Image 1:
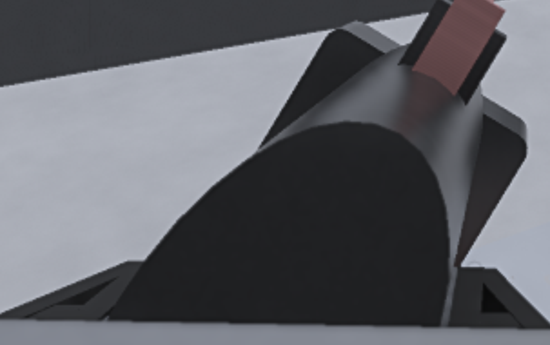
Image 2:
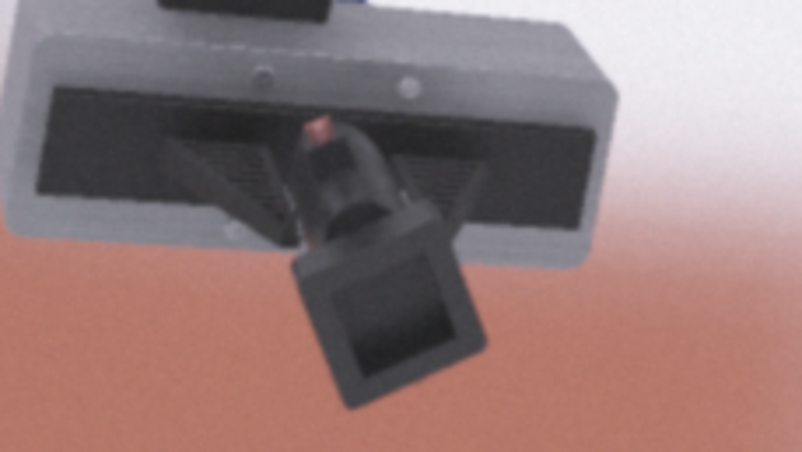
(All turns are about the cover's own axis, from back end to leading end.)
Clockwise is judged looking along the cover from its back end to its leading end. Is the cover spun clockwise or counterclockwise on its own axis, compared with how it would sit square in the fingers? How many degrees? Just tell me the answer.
clockwise, 30°
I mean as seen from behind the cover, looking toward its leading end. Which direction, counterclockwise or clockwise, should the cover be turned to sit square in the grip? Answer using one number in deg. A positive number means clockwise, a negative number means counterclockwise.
-30
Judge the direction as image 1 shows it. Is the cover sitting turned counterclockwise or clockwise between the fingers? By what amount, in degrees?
clockwise, 30°
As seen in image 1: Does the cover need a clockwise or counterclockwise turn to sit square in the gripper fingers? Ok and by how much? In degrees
counterclockwise, 30°
